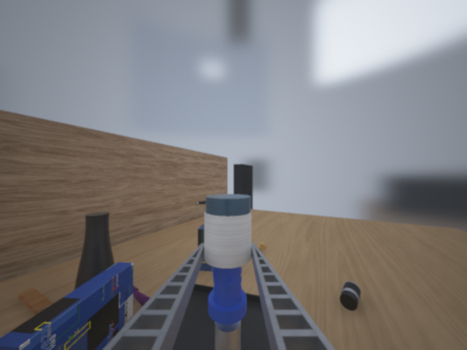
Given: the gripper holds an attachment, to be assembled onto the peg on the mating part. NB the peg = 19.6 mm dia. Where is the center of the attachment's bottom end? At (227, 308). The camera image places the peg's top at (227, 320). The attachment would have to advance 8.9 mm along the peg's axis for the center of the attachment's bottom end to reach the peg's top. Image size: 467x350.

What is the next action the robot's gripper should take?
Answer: It's lined up and straight, so guide it straight on.
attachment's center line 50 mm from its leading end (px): (227, 242)
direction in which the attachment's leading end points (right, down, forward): [-0.01, 1.00, -0.02]
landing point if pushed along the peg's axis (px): (227, 320)
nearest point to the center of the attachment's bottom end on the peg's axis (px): (227, 308)
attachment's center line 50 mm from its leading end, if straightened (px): (227, 242)
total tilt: 0.4°
